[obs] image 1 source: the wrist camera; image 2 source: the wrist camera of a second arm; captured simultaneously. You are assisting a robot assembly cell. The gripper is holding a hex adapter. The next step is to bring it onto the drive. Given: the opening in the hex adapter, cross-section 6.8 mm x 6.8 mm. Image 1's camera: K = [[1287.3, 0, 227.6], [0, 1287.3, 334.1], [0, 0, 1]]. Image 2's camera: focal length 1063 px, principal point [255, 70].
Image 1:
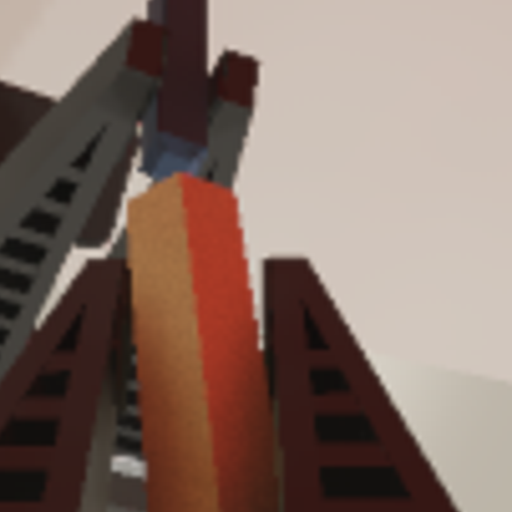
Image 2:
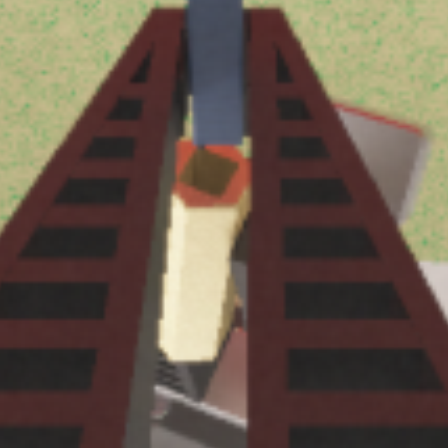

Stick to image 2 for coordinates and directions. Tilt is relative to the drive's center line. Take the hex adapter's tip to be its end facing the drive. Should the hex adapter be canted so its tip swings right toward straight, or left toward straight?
Left

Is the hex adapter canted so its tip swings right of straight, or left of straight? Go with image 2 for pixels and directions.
Right

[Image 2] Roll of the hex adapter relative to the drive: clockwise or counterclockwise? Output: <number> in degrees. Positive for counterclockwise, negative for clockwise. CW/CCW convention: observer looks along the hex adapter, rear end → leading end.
26

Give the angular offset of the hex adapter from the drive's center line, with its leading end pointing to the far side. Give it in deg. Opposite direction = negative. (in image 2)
-1
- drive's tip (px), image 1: [172, 168]
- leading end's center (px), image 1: [182, 219]
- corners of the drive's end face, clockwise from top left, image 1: [160, 143], [202, 158], [184, 192], [142, 177]
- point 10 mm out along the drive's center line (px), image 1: [171, 224]
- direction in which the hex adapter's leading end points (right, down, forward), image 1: [-0.10, -0.71, 0.70]
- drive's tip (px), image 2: [217, 133]
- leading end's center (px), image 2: [208, 171]
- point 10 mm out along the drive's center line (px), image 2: [218, 177]
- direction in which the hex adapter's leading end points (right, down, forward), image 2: [0.10, -0.65, -0.75]
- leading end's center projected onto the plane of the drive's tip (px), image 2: [207, 133]
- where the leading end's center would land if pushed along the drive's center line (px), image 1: [183, 172]

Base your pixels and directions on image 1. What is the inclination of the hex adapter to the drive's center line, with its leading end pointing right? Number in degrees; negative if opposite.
-5

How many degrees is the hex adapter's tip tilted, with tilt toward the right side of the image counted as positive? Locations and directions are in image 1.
-5°
